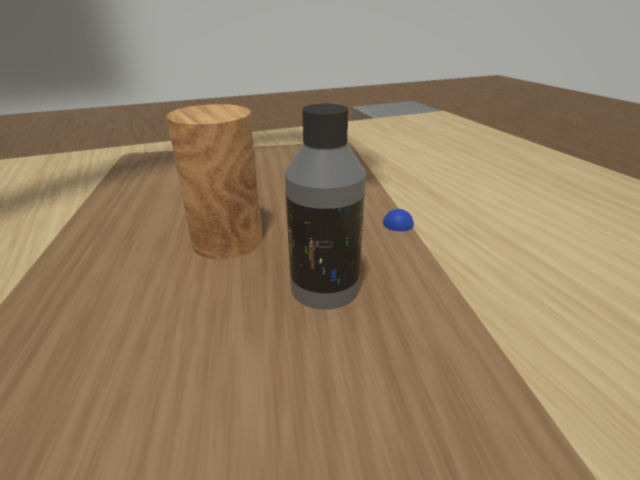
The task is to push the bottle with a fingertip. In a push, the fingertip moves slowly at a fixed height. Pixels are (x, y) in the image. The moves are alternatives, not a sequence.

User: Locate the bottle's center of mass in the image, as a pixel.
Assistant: [325, 222]

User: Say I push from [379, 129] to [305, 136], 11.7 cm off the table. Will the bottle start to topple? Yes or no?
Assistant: Yes

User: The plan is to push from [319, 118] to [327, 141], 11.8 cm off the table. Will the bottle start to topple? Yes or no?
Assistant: Yes
